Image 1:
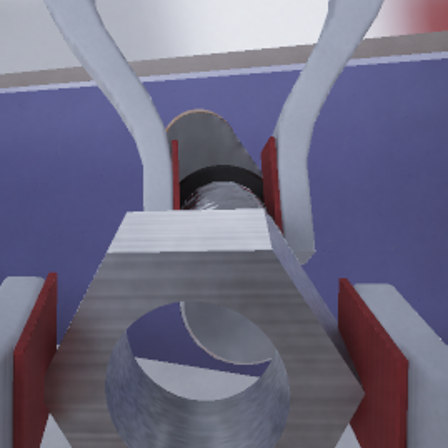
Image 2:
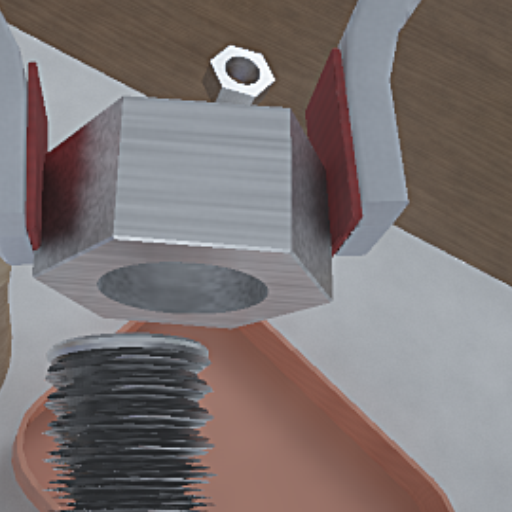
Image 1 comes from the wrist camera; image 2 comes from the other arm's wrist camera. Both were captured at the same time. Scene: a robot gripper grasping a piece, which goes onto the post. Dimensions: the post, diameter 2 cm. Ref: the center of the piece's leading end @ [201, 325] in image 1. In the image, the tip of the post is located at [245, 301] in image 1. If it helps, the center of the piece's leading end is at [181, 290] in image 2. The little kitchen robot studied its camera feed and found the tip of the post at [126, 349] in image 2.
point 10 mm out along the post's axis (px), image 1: [253, 330]
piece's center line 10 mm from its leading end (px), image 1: [198, 361]
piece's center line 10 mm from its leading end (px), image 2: [184, 215]
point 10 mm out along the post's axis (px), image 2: [125, 269]
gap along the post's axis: 7.4 mm
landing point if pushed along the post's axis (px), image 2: [183, 350]
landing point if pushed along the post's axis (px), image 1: [198, 305]
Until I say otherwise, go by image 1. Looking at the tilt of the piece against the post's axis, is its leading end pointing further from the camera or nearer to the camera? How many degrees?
1° nearer
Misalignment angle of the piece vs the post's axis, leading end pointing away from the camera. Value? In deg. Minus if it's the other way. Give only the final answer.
-1
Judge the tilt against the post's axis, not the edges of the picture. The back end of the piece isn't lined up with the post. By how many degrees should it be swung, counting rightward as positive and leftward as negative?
+5°
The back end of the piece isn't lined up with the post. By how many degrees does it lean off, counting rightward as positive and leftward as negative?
-5°
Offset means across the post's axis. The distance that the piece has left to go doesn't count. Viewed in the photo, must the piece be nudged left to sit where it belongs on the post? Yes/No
No
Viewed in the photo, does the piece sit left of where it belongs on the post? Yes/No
Yes
